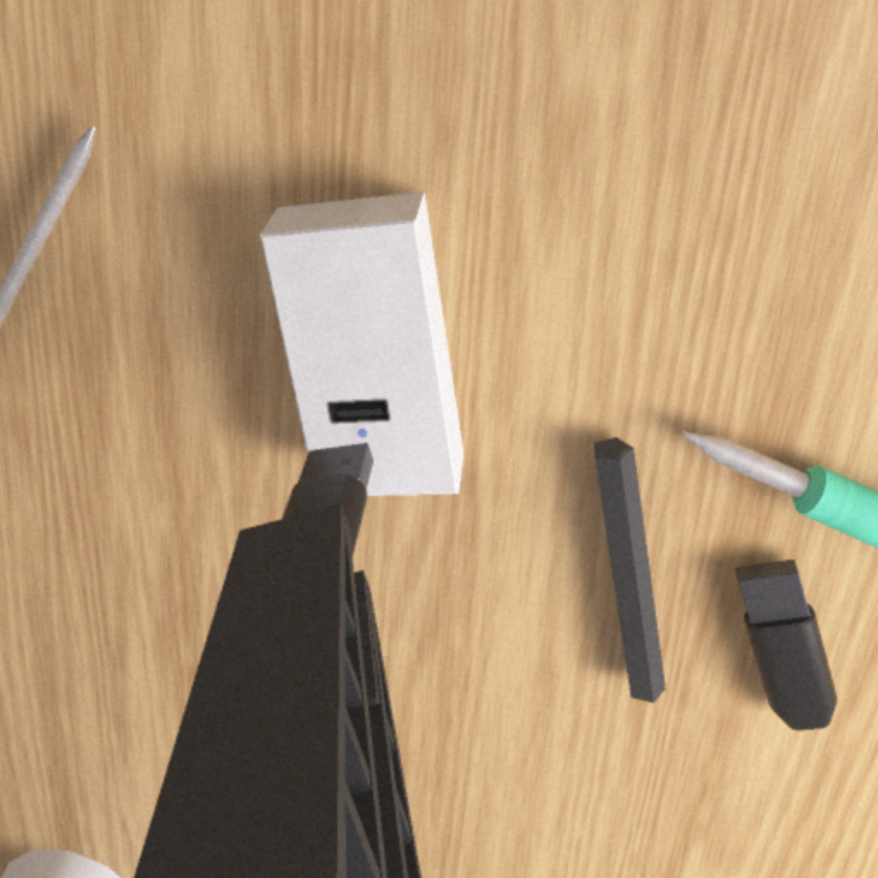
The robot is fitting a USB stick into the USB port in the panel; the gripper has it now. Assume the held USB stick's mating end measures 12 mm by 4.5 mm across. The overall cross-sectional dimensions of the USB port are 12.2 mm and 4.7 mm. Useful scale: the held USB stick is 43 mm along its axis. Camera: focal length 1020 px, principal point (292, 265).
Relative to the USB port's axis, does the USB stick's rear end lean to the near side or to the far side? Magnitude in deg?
0 degrees
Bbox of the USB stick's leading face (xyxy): [308, 441, 374, 469]
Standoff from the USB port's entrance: 15.8 mm
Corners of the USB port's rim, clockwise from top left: (327, 402), (386, 399), (389, 419), (331, 422)
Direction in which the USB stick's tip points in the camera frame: [0.22, -0.41, 0.89]
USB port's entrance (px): (358, 411)
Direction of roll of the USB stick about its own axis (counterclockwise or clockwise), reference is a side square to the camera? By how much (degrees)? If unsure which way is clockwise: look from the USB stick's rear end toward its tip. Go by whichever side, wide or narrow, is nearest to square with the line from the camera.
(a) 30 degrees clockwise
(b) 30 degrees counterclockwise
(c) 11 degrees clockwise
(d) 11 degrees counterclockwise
b
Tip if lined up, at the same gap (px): (345, 455)
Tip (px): (341, 455)
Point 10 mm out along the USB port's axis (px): (350, 438)
